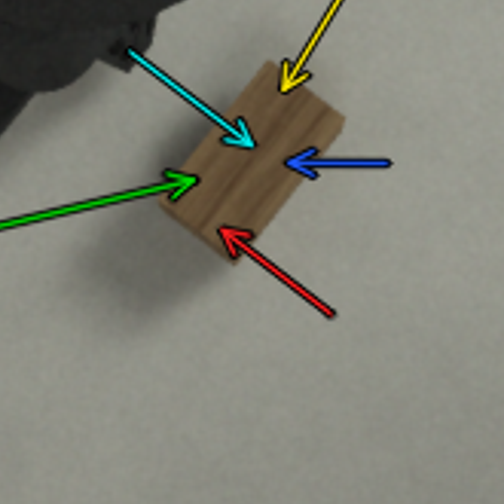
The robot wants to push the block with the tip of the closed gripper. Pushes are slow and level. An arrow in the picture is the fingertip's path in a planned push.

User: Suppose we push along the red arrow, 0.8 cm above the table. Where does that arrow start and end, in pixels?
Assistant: From (331, 314) to (222, 230)

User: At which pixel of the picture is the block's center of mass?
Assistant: (251, 164)

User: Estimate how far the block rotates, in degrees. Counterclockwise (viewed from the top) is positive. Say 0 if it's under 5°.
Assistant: -20
